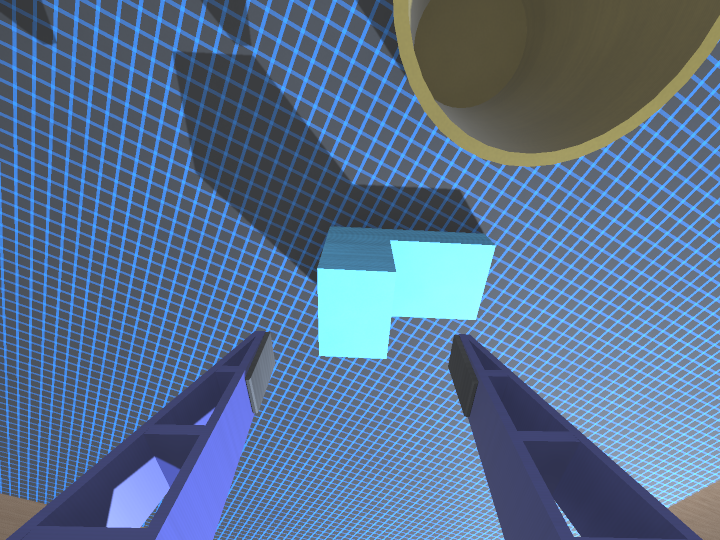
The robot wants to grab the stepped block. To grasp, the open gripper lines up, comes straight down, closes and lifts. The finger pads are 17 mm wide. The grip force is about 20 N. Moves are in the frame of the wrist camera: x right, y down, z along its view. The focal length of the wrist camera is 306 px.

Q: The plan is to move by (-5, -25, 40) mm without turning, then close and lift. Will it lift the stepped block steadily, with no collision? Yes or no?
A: Yes

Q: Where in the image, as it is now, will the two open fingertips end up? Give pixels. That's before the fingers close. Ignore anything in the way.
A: (285, 281) and (418, 282)

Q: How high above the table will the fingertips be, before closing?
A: 29 mm

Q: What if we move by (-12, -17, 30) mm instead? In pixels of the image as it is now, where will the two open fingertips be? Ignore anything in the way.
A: (265, 298) and (407, 300)

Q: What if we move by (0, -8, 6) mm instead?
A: (277, 325) and (445, 327)

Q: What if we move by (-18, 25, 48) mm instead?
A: (266, 371) and (392, 373)

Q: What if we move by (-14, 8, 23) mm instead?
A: (257, 352) and (406, 354)

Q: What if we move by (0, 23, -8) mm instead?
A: (267, 416) and (457, 419)

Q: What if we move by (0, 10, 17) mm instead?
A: (283, 360) and (439, 363)

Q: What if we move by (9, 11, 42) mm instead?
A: (312, 347) and (444, 349)
